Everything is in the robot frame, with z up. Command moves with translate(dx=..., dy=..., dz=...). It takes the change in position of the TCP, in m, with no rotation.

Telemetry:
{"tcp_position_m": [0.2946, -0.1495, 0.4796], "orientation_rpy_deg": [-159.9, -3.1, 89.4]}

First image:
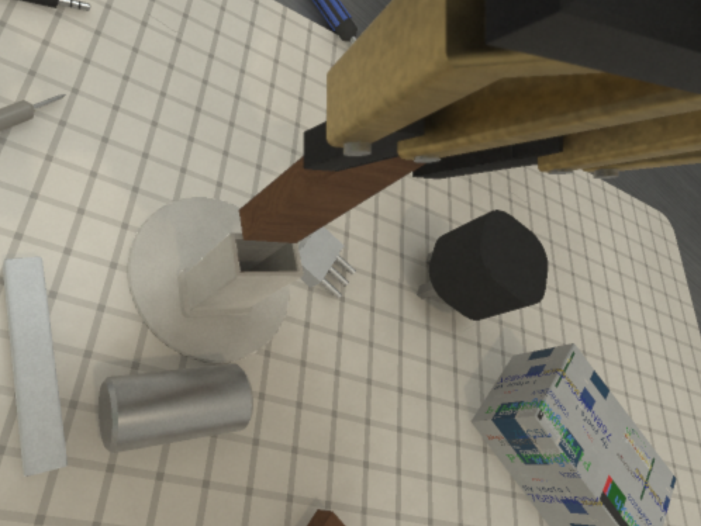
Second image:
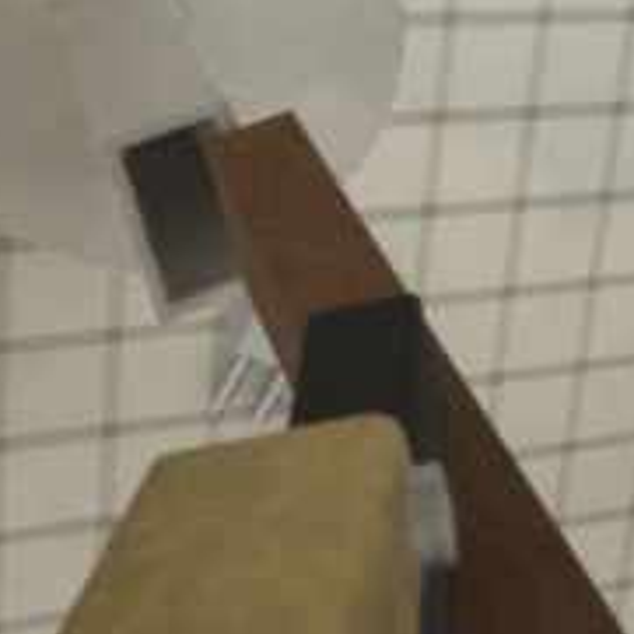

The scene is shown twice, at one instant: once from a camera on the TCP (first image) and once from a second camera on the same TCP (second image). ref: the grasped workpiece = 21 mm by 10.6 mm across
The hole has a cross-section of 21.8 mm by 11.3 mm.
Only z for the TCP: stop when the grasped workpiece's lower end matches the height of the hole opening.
translate(dx=0.0000, dy=0.0000, dz=-0.0043)

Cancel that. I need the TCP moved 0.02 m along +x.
translate(dx=0.0200, dy=0.0000, dz=0.0000)
